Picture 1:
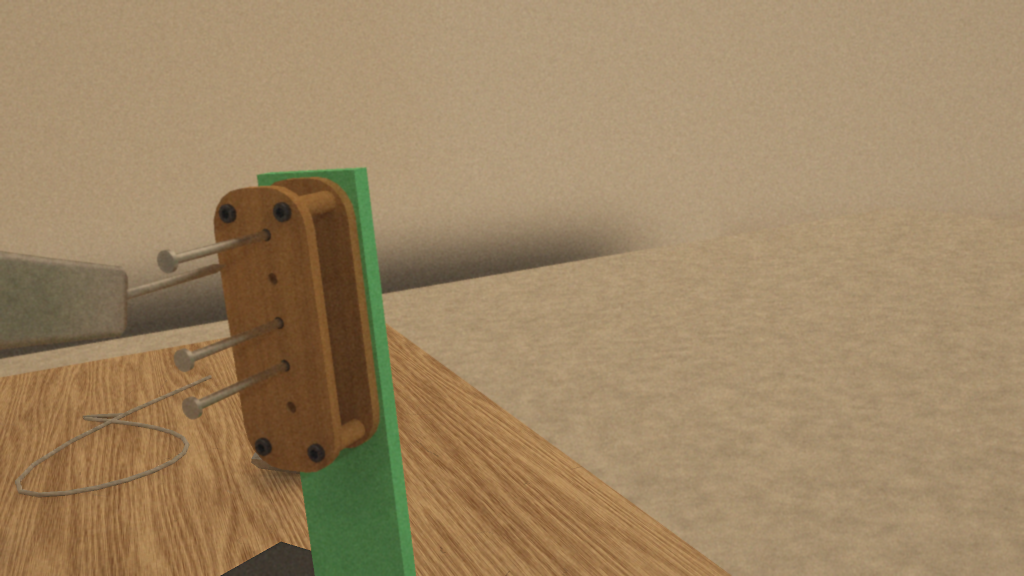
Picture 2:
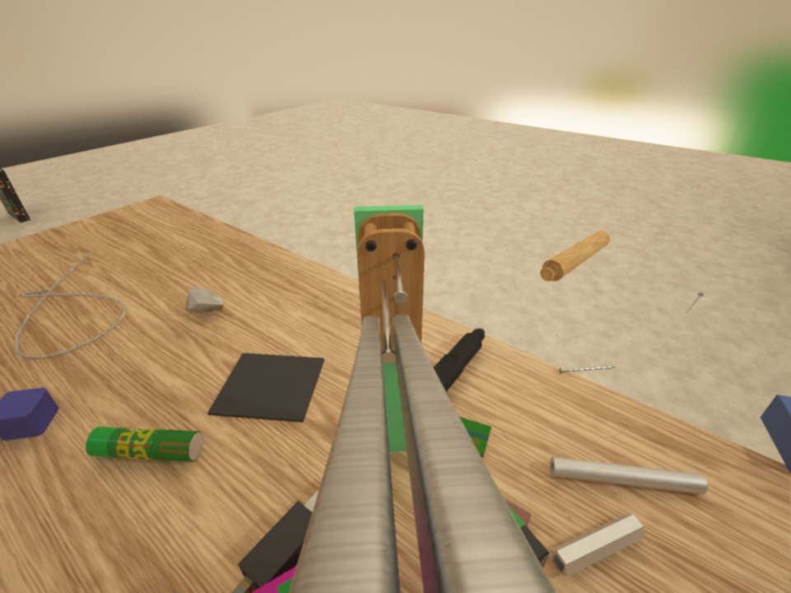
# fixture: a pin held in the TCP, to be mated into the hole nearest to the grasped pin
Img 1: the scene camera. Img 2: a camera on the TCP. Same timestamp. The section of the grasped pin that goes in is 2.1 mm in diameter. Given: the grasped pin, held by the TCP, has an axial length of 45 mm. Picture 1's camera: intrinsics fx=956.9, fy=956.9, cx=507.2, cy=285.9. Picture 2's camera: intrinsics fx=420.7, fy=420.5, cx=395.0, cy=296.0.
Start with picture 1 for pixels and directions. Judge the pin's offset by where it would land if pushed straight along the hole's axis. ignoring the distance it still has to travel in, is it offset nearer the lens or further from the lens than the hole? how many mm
further from the lens, 3.8 mm

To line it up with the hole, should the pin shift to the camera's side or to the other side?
the camera's side

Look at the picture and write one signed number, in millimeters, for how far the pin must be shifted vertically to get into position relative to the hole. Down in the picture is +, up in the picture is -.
+6.0 mm

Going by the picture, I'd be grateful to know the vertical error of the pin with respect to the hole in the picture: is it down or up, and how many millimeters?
Up, 6.0 mm

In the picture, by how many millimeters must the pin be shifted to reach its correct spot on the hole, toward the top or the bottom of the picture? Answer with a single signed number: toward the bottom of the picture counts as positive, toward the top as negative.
+6.0 mm
